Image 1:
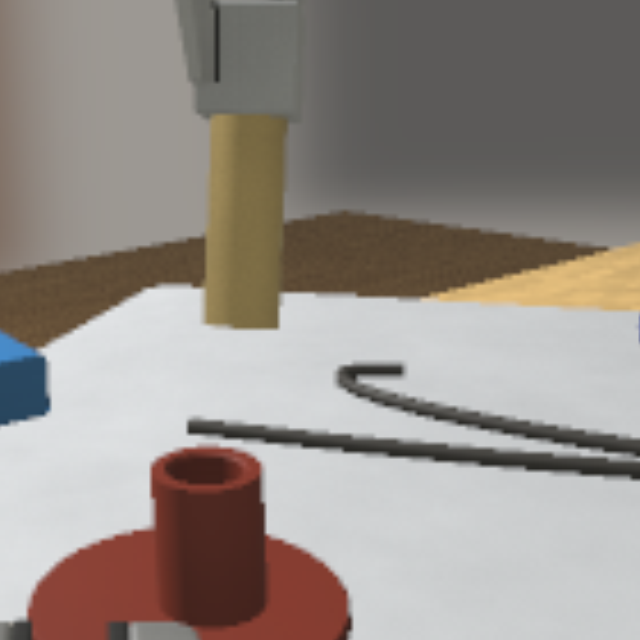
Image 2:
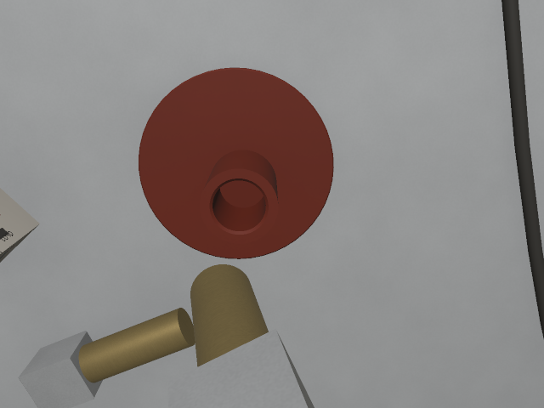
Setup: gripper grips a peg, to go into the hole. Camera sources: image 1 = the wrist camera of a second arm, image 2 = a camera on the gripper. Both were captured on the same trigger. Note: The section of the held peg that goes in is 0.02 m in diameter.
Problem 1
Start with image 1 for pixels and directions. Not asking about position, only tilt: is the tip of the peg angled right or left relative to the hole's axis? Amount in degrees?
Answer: left, 4.8 deg
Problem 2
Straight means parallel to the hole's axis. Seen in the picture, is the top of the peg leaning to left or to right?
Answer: right
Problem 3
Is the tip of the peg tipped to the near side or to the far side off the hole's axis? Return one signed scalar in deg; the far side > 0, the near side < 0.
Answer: -9.6
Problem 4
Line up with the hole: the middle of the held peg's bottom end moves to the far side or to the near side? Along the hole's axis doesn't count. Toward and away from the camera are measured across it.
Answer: far side
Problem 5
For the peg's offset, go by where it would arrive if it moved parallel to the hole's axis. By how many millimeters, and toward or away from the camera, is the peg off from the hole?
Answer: 12 mm toward the camera.
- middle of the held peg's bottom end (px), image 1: [240, 324]
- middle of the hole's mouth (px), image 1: [206, 467]
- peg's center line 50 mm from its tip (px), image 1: [248, 136]
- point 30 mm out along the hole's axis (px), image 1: [201, 365]
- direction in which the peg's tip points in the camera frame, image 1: [-0.04, 1.00, -0.02]
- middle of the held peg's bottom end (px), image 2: [221, 292]
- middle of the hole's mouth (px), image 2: [239, 207]
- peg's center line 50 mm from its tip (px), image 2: [242, 384]
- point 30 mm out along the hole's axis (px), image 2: [234, 232]
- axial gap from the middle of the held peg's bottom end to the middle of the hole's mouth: 44 mm
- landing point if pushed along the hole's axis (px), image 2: [230, 243]
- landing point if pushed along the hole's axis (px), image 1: [247, 484]
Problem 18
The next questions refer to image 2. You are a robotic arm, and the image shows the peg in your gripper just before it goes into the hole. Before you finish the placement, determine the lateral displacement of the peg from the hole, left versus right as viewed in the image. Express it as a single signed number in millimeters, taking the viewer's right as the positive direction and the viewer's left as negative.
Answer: -1 mm
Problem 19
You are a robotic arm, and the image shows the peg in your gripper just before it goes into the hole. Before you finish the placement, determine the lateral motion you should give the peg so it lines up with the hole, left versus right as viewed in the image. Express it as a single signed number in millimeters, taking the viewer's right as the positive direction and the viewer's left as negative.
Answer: +1 mm
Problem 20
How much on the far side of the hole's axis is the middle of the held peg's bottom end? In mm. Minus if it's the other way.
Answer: +16
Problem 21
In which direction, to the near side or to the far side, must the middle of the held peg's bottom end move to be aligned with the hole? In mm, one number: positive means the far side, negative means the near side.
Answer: -16
